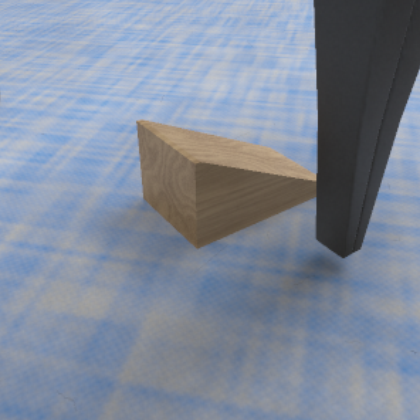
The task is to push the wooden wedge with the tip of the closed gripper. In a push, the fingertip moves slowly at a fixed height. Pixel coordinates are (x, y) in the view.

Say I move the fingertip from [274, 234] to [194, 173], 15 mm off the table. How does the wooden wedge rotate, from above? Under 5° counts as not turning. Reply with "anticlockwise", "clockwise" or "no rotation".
clockwise
